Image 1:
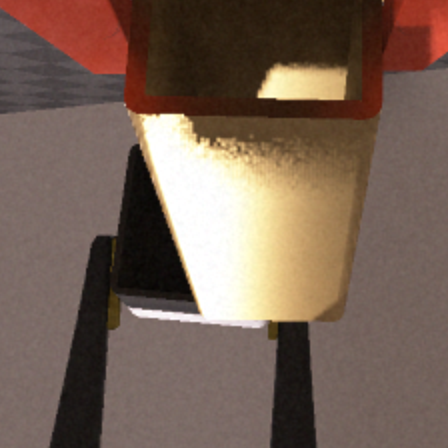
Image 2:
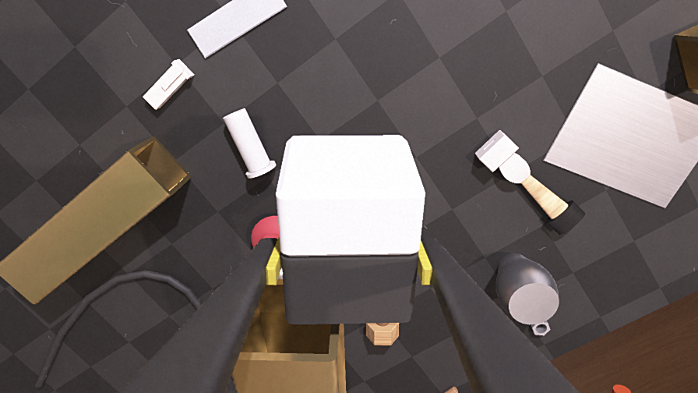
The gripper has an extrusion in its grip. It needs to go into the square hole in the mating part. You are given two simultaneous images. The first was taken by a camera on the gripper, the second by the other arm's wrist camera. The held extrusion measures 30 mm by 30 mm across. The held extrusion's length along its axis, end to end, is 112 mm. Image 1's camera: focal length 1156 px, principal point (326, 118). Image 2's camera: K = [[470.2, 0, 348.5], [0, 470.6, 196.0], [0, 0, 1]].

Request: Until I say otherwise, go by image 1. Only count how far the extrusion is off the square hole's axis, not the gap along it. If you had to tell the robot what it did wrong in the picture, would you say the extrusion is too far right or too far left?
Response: I'd say it's too far right.

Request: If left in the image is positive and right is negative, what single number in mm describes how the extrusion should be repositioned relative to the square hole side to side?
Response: +16.8 mm

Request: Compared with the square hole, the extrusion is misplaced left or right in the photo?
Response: Right

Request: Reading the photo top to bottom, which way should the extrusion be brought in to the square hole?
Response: Toward the top

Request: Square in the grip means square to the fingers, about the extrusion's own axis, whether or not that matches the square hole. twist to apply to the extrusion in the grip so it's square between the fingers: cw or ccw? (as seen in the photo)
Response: ccw

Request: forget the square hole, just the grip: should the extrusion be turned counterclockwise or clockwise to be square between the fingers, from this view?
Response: counterclockwise

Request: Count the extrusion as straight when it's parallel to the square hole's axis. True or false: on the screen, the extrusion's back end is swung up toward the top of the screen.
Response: True

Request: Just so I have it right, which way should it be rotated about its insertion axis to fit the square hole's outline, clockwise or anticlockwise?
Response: Clockwise

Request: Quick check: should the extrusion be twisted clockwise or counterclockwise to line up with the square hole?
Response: clockwise

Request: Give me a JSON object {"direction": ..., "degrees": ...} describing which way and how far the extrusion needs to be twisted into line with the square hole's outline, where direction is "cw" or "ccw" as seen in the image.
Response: {"direction": "cw", "degrees": 4}
